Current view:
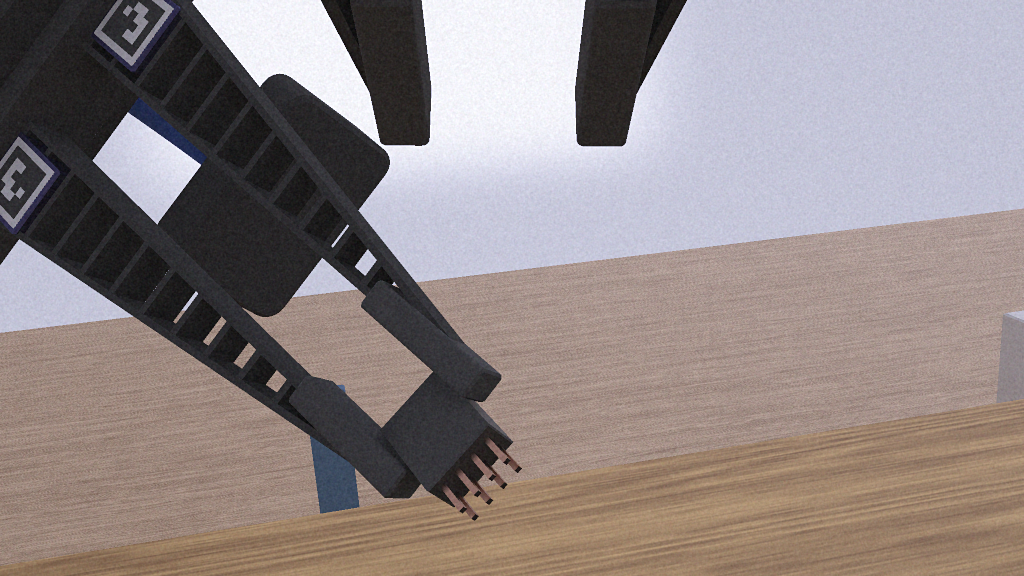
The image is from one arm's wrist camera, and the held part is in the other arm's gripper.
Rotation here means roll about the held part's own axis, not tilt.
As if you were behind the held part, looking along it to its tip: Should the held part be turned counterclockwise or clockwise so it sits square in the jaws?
Clockwise
